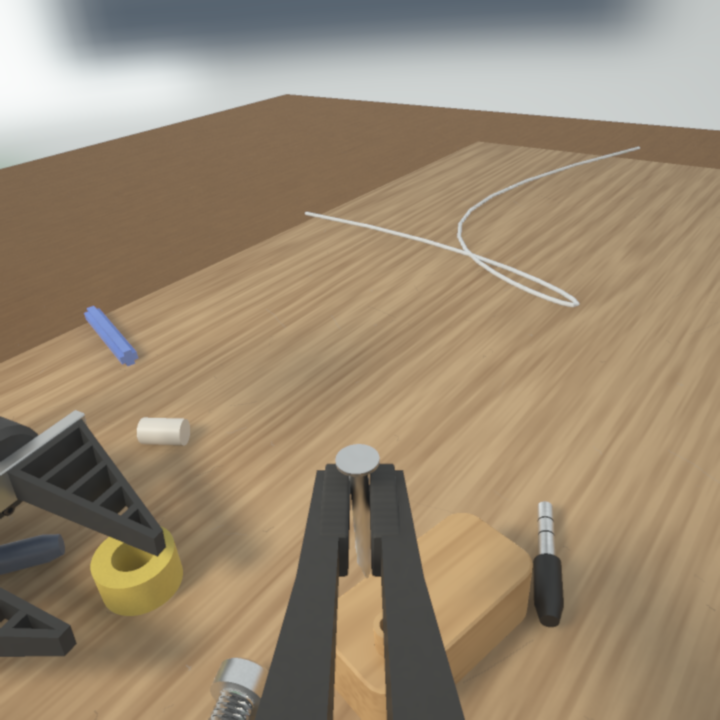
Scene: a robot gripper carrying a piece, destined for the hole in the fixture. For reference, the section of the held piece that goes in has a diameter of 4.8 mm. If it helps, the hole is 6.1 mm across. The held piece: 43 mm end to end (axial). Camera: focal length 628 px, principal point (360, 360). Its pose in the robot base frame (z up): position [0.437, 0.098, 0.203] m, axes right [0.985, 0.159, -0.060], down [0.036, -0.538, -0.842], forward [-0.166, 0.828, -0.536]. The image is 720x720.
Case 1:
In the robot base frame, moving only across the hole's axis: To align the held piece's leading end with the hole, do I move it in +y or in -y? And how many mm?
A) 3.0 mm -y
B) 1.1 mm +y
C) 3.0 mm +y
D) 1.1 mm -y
C
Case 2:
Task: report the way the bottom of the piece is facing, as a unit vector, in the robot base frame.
[0.00, 0.00, -1.00]
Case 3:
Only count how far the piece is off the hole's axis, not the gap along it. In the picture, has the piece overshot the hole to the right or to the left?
It has overshot to the left.
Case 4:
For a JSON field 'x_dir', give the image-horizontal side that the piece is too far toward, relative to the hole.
left
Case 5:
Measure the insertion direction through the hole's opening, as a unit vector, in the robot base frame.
[0.00, 0.00, -1.00]
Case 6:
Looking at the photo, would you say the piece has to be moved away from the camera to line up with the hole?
Yes
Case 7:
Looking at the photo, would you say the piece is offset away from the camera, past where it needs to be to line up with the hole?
No
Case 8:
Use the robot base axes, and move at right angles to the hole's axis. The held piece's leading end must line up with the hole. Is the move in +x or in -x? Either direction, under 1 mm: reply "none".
+x
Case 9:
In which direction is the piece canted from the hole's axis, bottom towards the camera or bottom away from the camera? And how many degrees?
0°
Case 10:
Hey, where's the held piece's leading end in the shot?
(367, 577)
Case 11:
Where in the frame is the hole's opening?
(389, 624)
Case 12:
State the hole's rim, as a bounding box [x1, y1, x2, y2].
[379, 615, 399, 633]
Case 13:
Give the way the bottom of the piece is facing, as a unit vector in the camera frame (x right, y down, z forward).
[0.06, 0.84, 0.54]
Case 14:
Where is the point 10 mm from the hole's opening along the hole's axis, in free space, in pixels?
(388, 603)
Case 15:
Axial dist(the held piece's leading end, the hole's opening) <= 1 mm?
No
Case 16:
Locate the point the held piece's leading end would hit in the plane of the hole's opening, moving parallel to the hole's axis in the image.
(371, 631)
